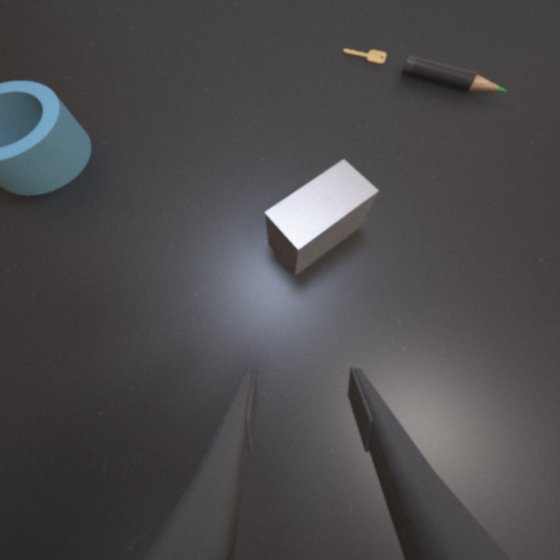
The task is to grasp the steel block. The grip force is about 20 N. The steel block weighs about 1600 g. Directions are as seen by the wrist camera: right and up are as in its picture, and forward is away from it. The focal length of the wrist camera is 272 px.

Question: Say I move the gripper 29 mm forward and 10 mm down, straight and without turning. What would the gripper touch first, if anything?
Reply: Nothing

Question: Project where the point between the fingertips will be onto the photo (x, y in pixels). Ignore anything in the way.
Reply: (299, 380)

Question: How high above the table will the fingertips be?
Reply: 70 mm
